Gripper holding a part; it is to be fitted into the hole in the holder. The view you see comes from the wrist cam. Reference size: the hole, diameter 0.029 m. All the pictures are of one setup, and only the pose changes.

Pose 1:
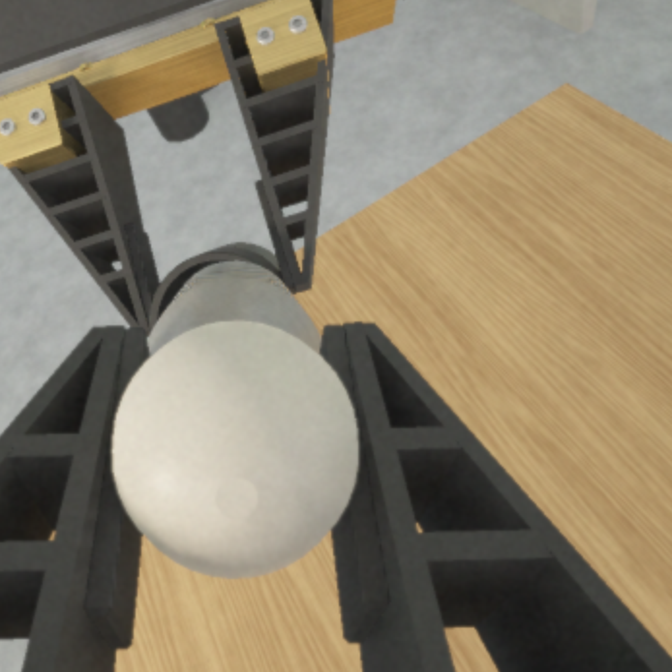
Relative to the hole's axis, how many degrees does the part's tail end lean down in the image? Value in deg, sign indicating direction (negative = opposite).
0
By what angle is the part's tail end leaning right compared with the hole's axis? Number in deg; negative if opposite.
6
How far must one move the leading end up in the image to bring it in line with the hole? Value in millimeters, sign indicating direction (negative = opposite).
-3.9
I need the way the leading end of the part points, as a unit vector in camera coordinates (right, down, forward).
[-0.02, -0.08, 1.00]

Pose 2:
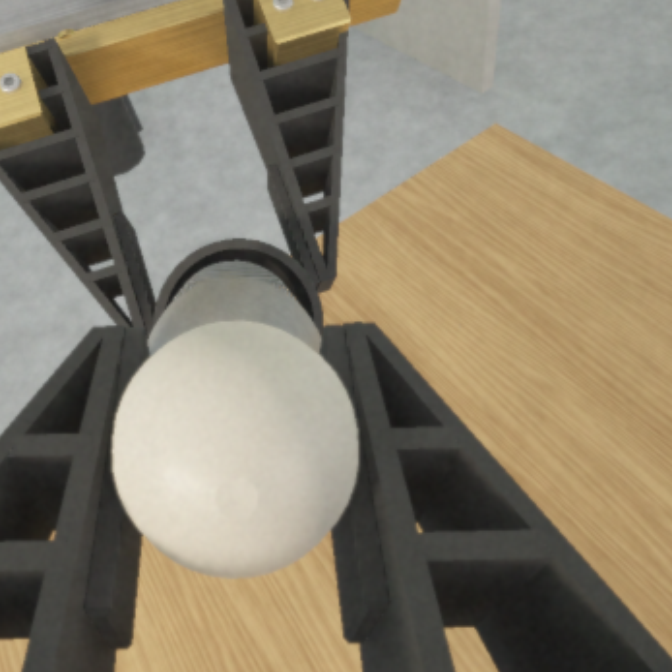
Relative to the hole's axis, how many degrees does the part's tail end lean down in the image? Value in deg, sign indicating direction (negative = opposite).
5
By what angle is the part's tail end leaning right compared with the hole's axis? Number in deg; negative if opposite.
-1
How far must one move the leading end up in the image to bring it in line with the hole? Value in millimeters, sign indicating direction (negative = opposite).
0.0
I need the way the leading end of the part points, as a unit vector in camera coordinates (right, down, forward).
[-0.02, -0.08, 1.00]

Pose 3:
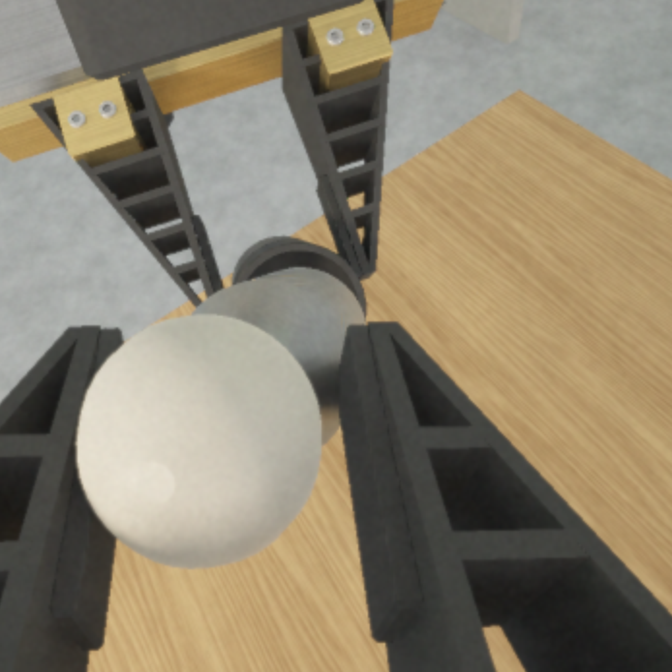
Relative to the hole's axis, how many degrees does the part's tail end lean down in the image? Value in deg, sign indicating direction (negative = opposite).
-2
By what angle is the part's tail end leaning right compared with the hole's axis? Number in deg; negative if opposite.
-15
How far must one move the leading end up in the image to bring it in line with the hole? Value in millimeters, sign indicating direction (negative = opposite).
-0.8
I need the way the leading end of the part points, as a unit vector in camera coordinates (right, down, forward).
[0.24, -0.05, 0.97]

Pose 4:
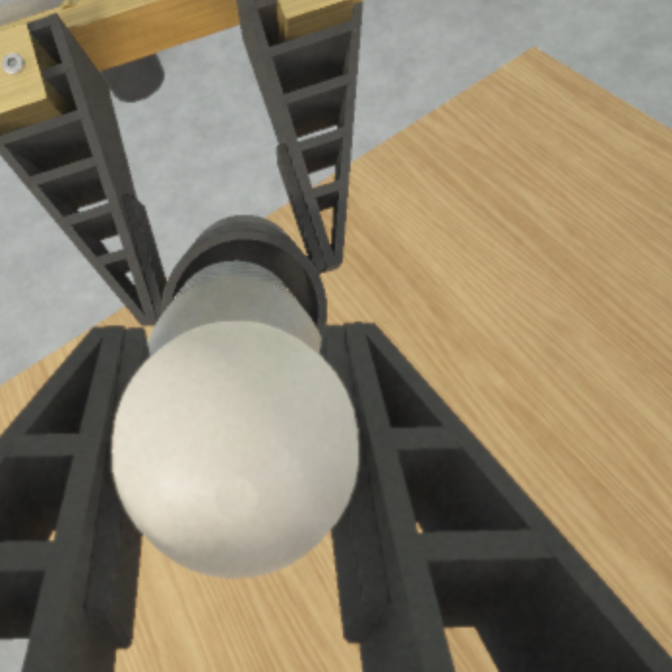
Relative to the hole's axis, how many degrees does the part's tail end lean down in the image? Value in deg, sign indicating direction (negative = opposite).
-3
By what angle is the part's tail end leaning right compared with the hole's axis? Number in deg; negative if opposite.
1
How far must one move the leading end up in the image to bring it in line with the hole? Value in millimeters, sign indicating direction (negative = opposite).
1.4
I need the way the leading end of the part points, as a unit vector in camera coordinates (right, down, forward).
[-0.02, -0.08, 1.00]

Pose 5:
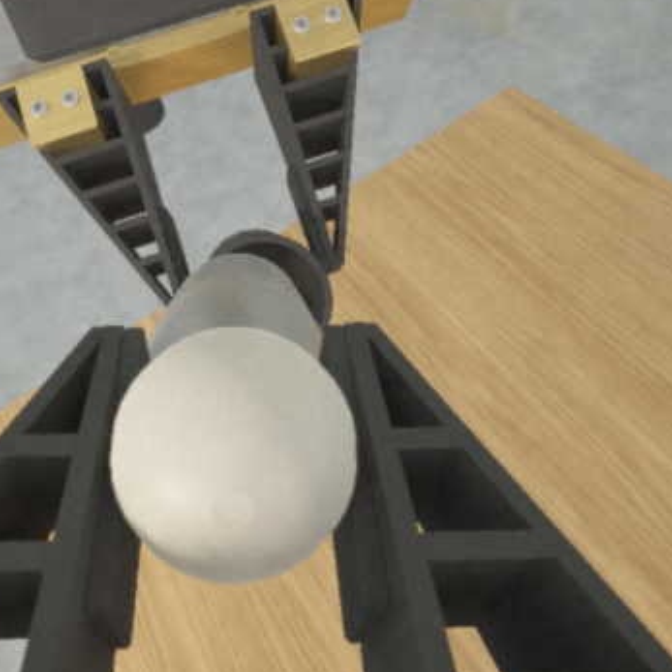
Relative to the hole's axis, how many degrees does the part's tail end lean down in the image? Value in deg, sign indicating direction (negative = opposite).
2
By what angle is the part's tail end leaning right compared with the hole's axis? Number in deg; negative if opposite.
-1
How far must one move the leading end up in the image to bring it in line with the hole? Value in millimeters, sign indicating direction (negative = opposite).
-1.4
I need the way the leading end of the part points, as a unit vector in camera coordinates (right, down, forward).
[-0.01, -0.11, 0.99]

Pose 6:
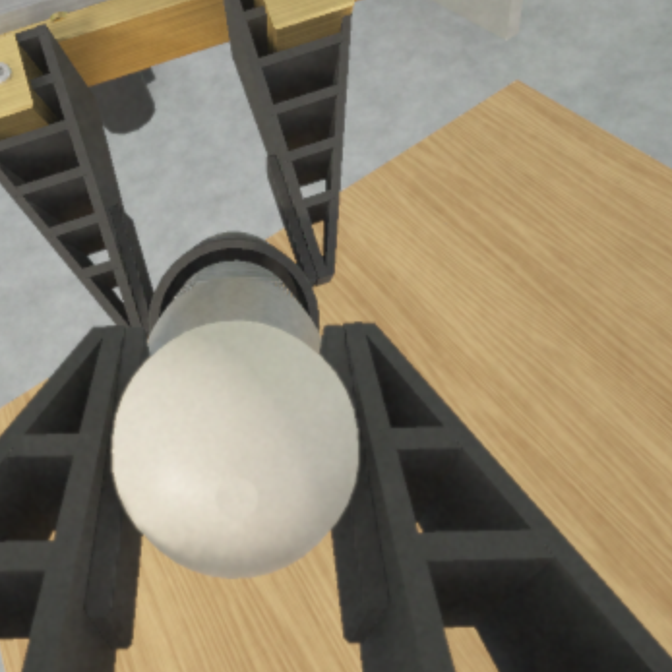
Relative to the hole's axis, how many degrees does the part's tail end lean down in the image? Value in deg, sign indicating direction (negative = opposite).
0
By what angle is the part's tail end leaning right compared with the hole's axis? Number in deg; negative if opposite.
0
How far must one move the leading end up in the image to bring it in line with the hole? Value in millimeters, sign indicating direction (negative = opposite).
0.0
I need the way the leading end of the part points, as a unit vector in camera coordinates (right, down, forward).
[-0.02, -0.08, 1.00]

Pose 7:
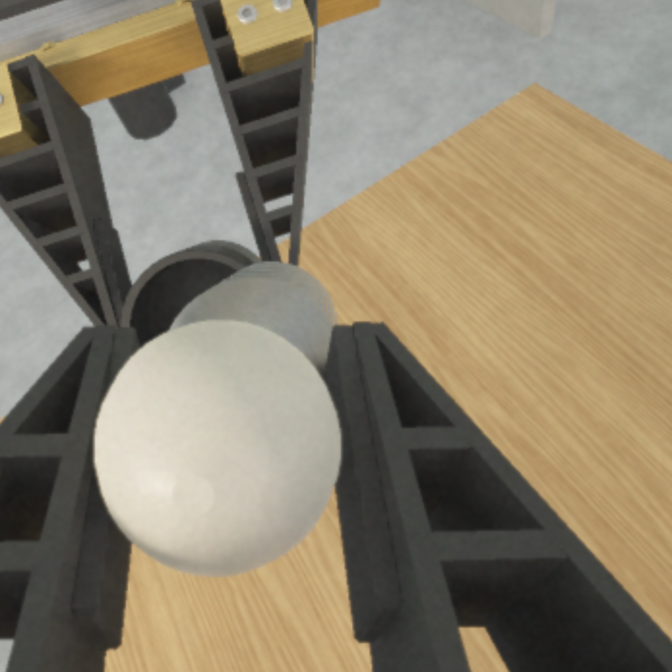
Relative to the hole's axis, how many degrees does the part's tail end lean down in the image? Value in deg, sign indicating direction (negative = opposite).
0
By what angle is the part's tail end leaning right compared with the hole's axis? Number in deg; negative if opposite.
-5
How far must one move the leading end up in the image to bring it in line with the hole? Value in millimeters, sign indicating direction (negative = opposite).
-2.6
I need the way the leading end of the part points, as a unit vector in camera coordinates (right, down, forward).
[0.12, -0.08, 0.99]

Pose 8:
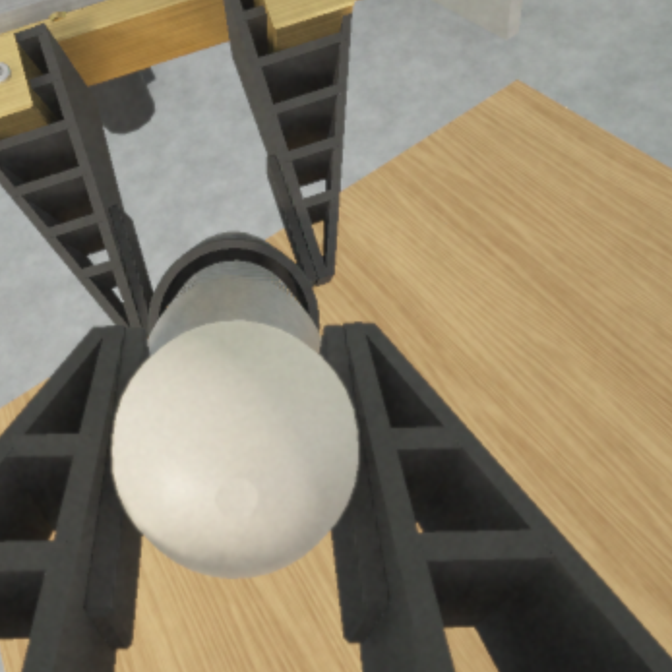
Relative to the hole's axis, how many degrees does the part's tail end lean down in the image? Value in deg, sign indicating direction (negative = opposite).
0
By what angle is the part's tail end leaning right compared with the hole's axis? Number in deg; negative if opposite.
0
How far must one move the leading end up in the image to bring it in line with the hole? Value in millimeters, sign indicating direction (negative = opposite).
0.0
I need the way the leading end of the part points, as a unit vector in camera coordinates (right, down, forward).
[-0.02, -0.08, 1.00]
